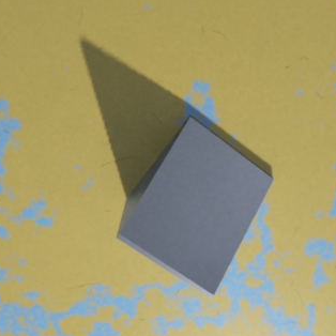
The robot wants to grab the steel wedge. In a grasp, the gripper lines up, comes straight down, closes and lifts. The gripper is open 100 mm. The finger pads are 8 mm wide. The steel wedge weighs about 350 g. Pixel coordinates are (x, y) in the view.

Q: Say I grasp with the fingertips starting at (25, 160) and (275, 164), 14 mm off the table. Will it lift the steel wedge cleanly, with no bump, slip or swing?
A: No
